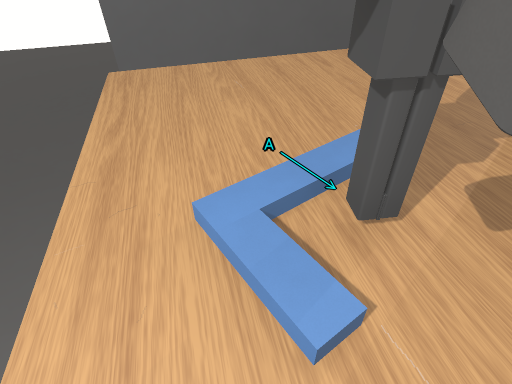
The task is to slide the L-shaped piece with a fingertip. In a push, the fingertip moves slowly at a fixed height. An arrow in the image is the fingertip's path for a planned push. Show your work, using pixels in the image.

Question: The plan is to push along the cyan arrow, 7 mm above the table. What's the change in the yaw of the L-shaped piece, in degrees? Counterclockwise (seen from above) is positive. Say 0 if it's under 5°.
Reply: Center of mass: (300, 199)
Path: (281, 152) to (335, 188)
Looking along the push, its line passes 27 mm left of the center of mass.
Pushing on the left turns it clockwise.
Answer: -27
